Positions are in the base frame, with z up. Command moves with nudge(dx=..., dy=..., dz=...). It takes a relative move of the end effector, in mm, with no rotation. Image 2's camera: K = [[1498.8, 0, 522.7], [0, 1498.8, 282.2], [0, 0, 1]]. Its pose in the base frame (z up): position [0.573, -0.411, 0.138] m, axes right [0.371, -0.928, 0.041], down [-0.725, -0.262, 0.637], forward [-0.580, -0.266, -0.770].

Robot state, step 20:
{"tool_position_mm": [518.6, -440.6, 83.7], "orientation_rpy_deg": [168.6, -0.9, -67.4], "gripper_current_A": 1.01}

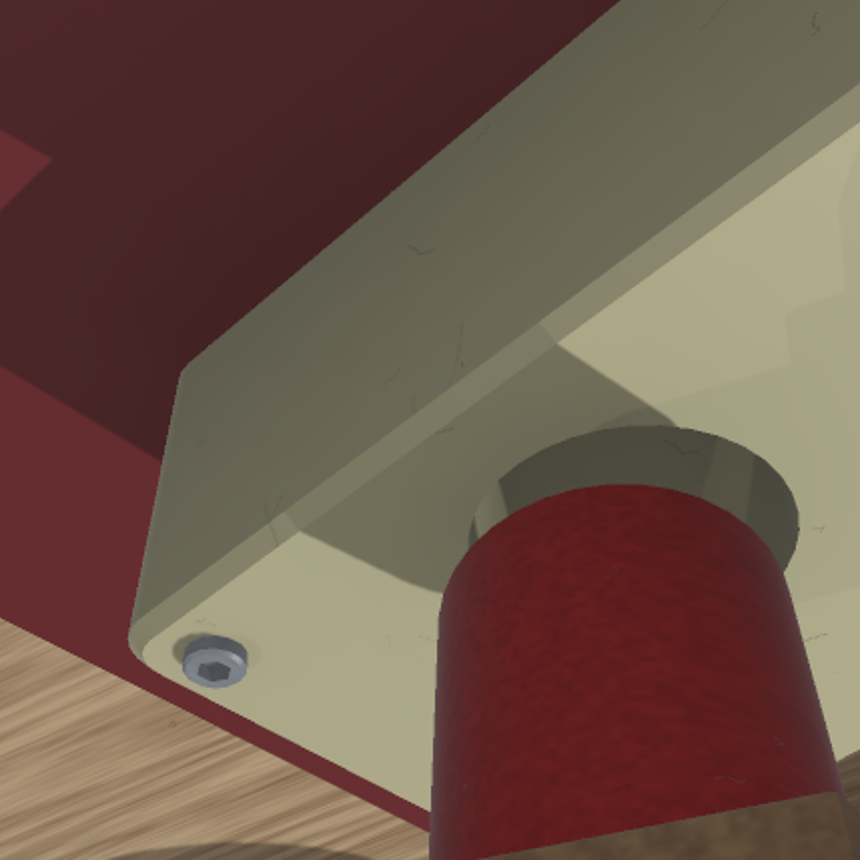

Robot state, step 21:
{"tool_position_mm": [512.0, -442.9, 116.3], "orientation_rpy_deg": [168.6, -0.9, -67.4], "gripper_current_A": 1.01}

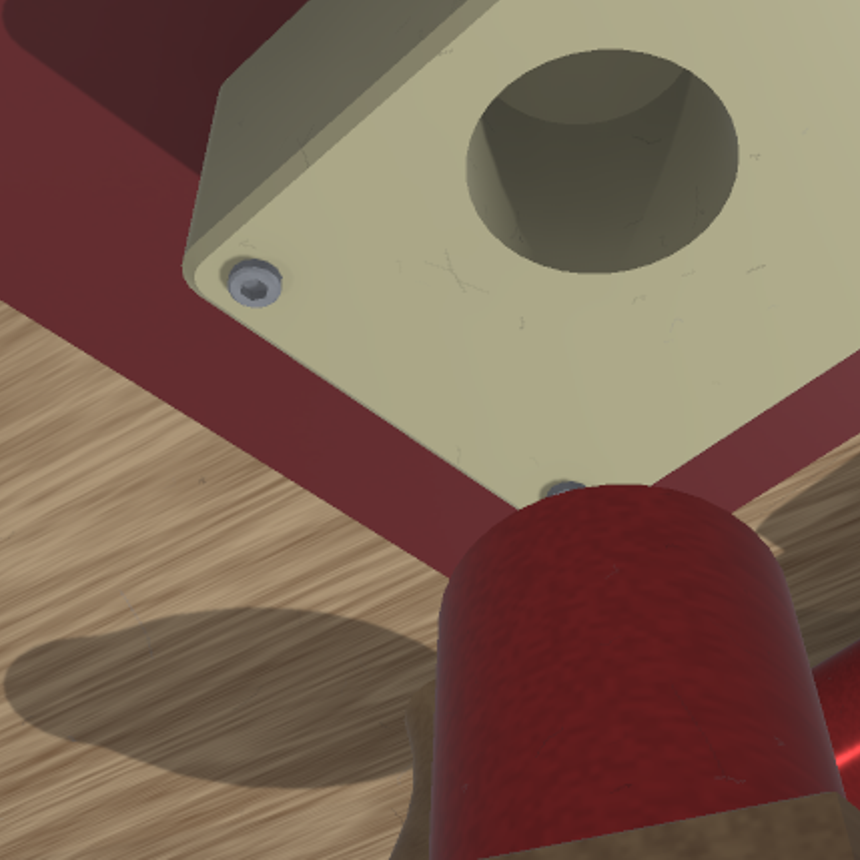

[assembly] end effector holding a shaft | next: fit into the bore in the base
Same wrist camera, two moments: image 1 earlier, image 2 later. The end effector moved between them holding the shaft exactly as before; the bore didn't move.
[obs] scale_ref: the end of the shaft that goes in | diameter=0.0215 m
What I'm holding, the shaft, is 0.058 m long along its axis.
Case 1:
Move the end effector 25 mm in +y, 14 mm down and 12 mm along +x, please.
nudge(dx=12.0, dy=25.0, dz=-14.0)
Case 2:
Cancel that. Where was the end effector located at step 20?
[518.6, -440.6, 83.7]
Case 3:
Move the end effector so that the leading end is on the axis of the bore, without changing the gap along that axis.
nudge(dx=6.2, dy=0.0, dz=0.0)
